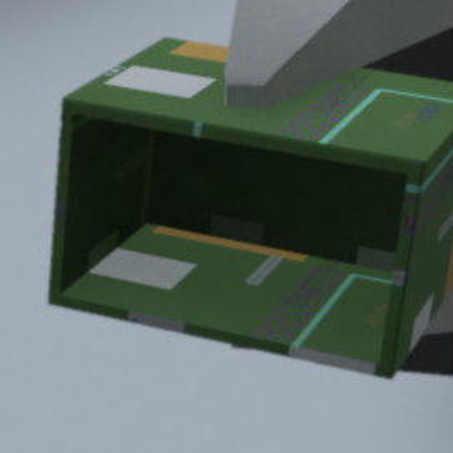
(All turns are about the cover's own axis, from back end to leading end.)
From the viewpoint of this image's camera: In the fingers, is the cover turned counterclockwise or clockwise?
Clockwise

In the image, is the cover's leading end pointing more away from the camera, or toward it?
Toward

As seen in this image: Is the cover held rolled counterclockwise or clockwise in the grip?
Clockwise

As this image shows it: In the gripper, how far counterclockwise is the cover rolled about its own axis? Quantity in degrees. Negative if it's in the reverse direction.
-7.7
